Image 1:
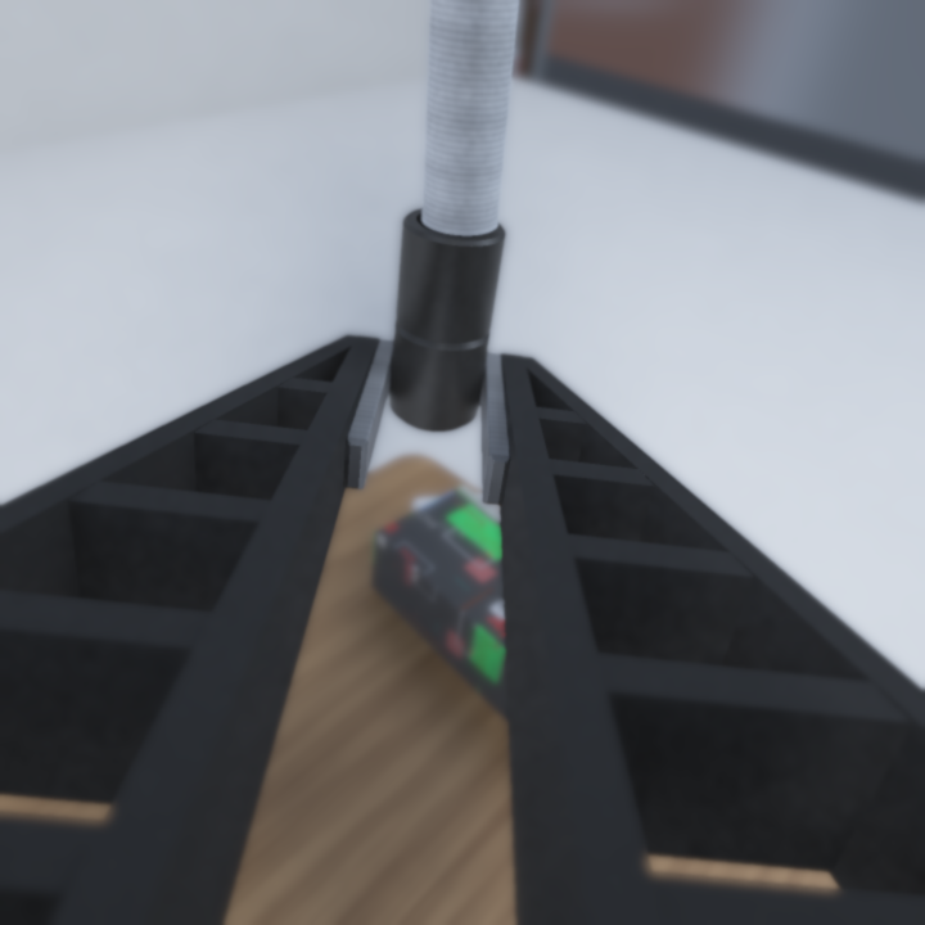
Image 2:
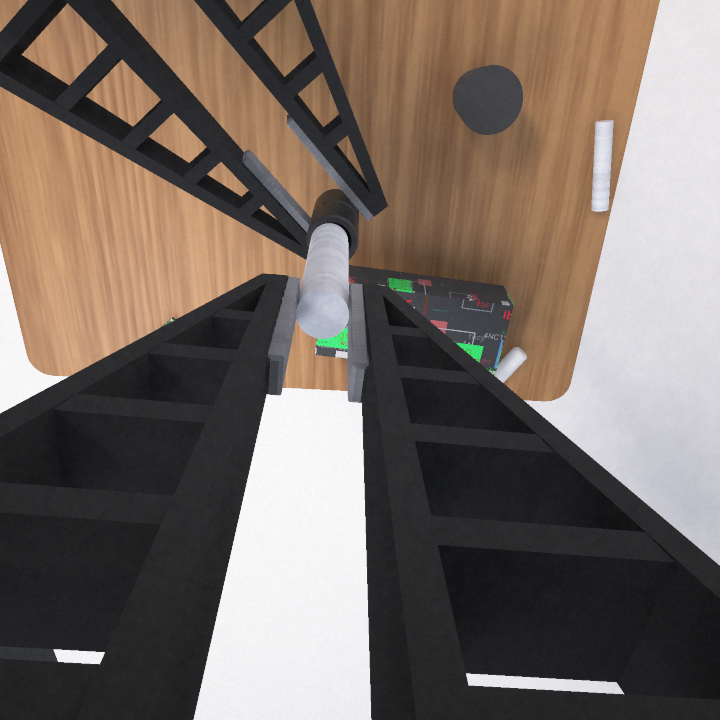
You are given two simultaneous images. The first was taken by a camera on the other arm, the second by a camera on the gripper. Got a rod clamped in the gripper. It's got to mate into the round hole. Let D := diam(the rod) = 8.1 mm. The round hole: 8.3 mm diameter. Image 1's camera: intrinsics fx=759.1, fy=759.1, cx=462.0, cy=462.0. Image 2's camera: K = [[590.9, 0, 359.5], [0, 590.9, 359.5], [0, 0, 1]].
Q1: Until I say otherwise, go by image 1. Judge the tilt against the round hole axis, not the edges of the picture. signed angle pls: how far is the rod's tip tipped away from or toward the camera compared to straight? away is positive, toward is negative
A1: +1.7°
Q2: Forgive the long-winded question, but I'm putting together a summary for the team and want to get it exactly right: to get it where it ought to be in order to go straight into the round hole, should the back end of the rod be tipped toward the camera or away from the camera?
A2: Away
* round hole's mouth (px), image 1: (455, 222)
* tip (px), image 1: (460, 220)
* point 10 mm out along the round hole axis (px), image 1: (466, 122)
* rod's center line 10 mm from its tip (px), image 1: (466, 120)
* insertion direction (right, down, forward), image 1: [-0.12, 0.80, 0.59]
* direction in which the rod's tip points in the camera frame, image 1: [-0.07, 0.79, 0.61]
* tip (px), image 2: (329, 241)
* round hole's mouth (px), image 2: (332, 241)
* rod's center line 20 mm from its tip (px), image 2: (326, 270)
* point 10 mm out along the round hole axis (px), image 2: (330, 256)
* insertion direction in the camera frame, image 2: [0.00, -0.49, 0.87]
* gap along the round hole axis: 0 mm
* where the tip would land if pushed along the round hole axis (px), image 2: (329, 241)
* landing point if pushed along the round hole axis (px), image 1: (459, 224)
